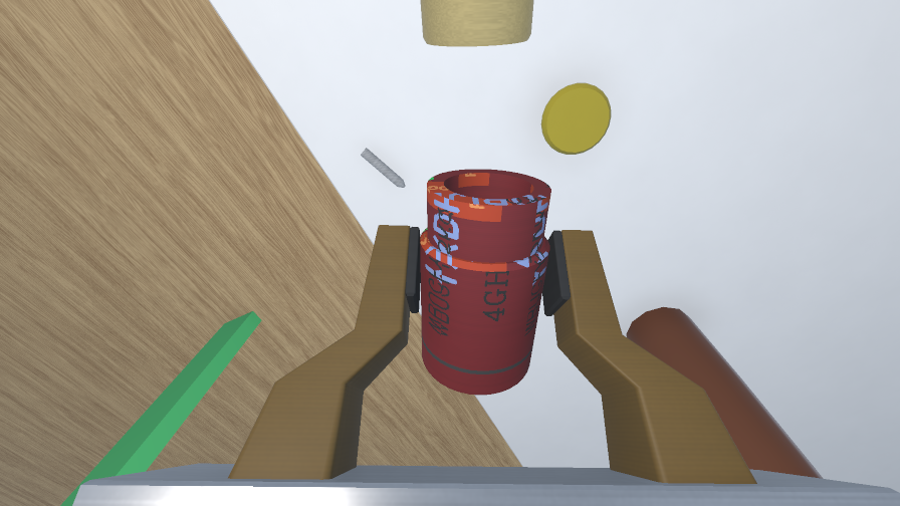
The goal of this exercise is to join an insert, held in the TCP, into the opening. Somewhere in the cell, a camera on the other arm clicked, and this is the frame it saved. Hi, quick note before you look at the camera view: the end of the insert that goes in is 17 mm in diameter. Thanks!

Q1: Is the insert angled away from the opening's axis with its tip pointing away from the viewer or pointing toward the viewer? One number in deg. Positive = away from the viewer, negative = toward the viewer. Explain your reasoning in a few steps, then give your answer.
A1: If it were straight, the insert would be seen about 93° from end-on
It's seen about 85° from end-on
Its rear end leans 93 - 85 = 8° toward the viewer, so its tip points away from the viewer
Answer: 8

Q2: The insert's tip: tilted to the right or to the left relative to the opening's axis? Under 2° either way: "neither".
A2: Right

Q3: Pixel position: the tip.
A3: [476, 40]

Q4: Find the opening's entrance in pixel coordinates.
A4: [488, 184]

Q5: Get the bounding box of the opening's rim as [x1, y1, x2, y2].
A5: [444, 172, 533, 199]

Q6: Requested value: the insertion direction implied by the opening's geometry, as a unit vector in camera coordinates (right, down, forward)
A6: [-0.03, 0.89, 0.46]

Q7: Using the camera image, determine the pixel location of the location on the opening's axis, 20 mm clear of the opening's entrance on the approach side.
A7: [497, 68]

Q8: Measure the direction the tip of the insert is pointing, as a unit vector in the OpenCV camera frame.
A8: [0.03, 0.81, 0.58]

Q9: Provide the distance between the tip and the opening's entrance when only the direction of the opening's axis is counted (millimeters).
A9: 23.8 mm

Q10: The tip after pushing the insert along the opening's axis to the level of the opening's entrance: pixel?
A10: [469, 185]

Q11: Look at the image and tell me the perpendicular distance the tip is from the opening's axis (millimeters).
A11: 4.0 mm
